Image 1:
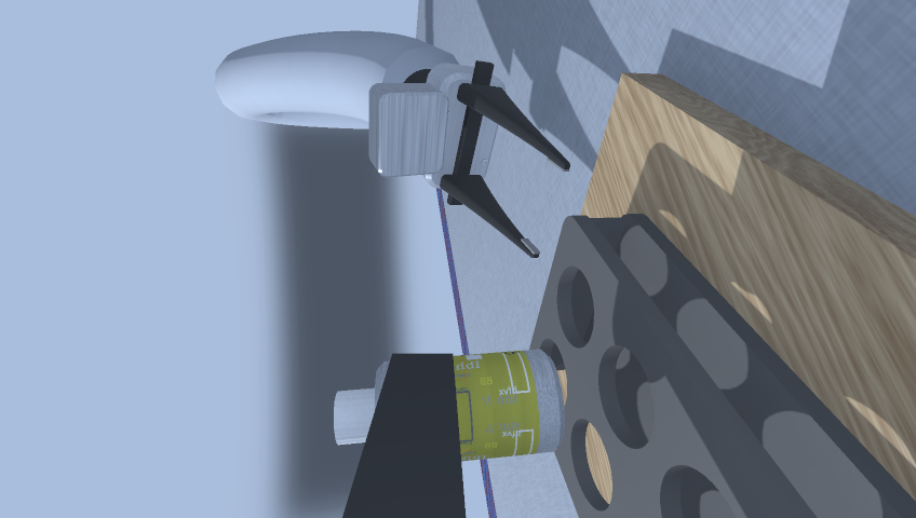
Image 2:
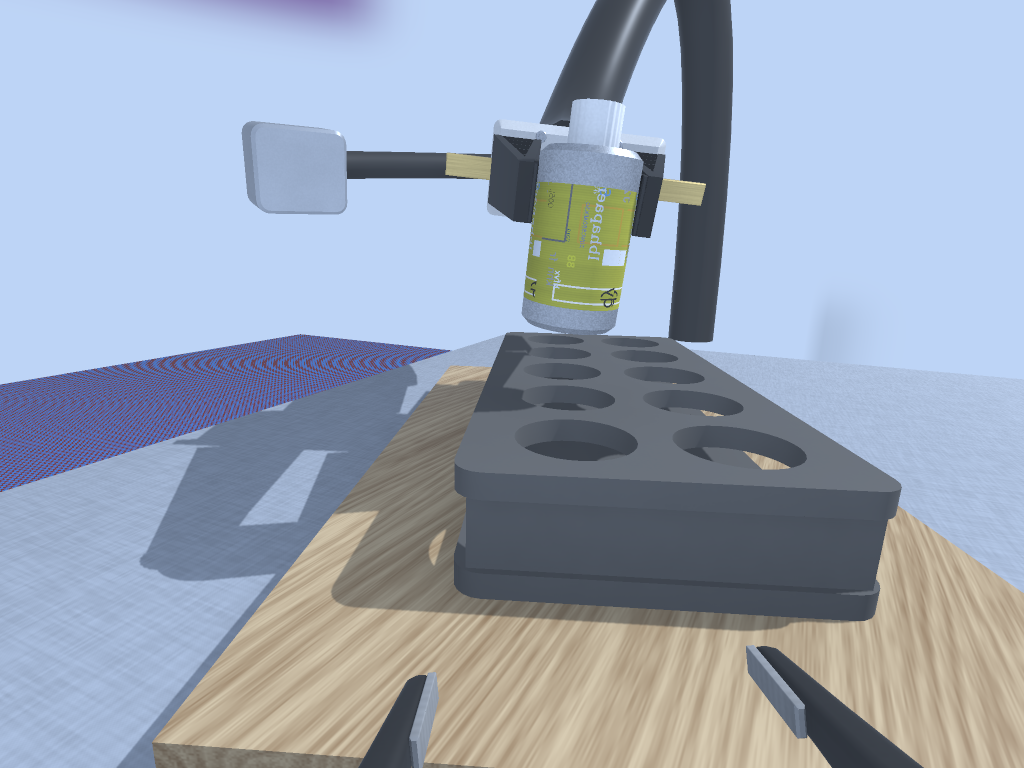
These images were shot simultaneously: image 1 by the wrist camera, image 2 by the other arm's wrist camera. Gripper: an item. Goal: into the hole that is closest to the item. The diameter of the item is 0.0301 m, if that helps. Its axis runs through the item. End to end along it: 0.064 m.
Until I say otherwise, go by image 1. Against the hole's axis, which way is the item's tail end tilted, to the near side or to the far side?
far side

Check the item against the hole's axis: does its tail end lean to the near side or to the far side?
far side

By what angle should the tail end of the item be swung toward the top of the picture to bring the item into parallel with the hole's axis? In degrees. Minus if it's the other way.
-1

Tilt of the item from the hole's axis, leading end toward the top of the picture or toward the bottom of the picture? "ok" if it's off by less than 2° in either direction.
ok
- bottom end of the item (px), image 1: x=551, y=398
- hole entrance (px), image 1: x=623, y=395
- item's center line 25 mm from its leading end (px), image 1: x=470, y=405
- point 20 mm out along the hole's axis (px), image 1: x=564, y=402
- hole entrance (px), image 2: x=567, y=396
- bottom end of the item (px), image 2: x=567, y=324
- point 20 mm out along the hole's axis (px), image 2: x=570, y=337
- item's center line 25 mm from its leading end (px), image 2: x=578, y=245
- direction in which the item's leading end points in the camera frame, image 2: [-0.11, 0.94, 0.31]
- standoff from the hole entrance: 24.3 mm
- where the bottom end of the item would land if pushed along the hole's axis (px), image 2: x=563, y=397
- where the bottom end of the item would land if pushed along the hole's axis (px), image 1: x=622, y=390
